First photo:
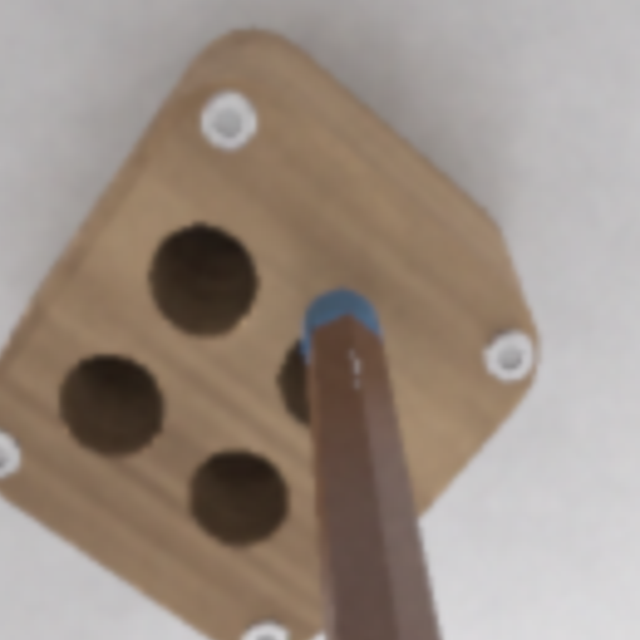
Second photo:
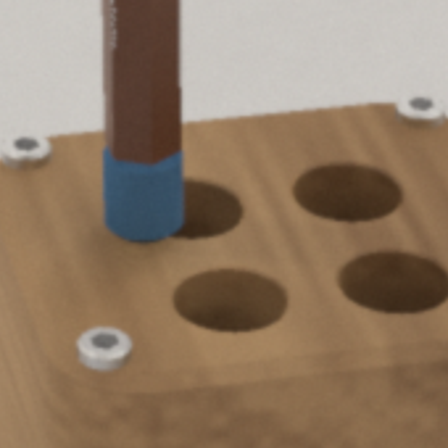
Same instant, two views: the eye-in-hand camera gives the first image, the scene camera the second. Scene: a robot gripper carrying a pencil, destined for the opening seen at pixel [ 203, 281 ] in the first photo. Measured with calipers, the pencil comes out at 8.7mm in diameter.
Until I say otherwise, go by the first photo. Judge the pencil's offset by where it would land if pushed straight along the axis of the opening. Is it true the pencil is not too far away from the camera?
No

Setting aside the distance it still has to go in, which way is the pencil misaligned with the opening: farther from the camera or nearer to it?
Farther

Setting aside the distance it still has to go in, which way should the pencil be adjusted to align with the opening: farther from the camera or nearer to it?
Nearer

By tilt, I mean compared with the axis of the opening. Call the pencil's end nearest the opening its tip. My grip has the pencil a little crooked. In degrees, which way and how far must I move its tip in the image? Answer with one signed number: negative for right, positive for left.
-2°

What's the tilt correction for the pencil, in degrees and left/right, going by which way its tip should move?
2° right

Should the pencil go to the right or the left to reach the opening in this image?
The left

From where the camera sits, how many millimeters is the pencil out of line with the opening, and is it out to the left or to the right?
16 mm, to the right

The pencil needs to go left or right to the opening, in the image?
Left
